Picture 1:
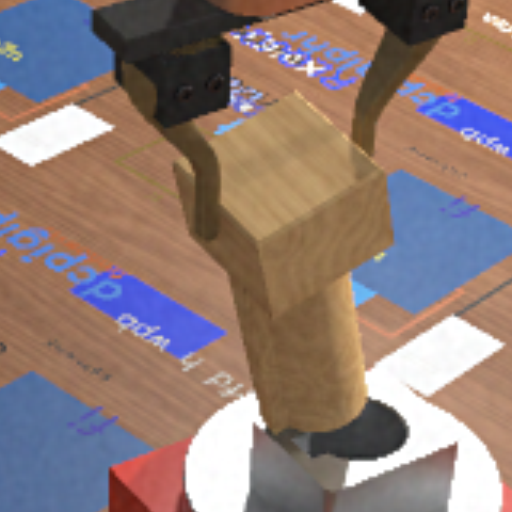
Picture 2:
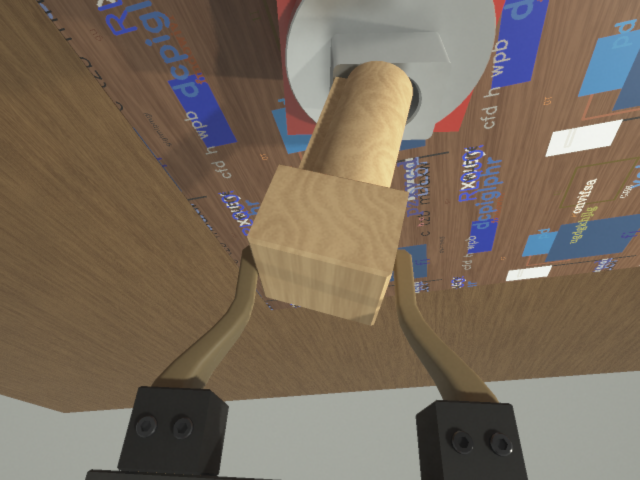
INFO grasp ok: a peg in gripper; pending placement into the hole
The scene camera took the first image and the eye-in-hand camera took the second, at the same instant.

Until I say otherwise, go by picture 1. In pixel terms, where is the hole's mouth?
(357, 427)
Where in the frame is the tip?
(319, 394)
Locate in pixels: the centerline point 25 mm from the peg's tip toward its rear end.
(309, 336)
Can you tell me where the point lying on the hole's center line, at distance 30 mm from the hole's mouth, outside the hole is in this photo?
(367, 340)
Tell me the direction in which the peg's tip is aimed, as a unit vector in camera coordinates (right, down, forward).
[0.09, 0.57, 0.82]
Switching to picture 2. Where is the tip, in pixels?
(378, 91)
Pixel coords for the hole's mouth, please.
(386, 105)
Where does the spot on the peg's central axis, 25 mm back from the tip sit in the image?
(364, 134)
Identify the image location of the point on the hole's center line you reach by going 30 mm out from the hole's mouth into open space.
(395, 152)
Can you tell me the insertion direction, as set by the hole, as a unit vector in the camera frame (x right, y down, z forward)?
[-0.01, -0.81, 0.58]
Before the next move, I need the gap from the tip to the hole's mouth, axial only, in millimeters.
6.4
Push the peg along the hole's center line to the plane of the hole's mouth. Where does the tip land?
(376, 82)
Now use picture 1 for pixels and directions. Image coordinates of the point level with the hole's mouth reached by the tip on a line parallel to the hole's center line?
(318, 412)
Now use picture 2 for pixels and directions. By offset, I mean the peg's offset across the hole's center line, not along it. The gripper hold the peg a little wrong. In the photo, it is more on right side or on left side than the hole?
Left side
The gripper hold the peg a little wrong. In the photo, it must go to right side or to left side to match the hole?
Right side
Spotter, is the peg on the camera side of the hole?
Yes
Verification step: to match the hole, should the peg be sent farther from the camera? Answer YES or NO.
YES
